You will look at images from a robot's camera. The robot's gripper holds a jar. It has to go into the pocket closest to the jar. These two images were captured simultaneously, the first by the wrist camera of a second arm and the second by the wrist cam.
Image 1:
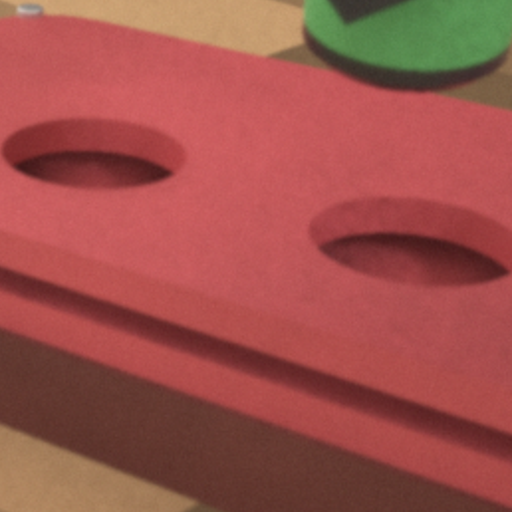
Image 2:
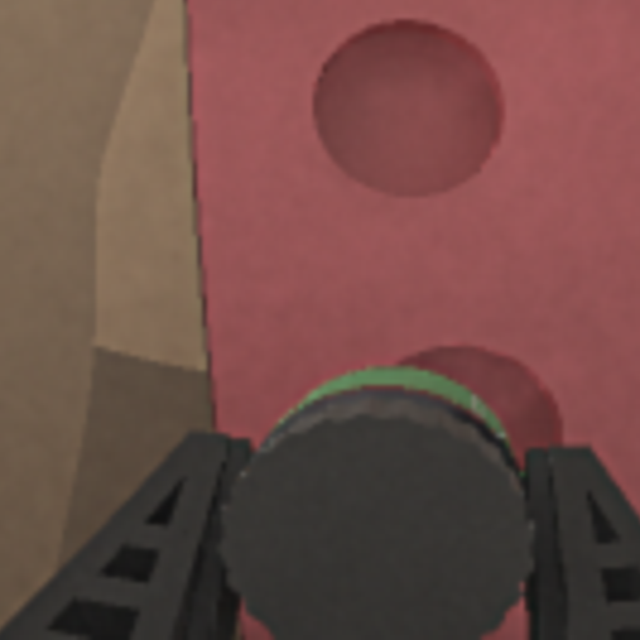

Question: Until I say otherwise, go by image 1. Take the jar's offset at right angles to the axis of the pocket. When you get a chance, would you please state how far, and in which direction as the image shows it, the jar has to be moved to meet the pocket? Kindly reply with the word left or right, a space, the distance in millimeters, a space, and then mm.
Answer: right 5.0 mm
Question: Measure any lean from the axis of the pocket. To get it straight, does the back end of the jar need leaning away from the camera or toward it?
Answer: Away from the camera
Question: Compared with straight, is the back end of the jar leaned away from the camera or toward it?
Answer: Toward the camera
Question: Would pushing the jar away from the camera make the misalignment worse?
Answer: No
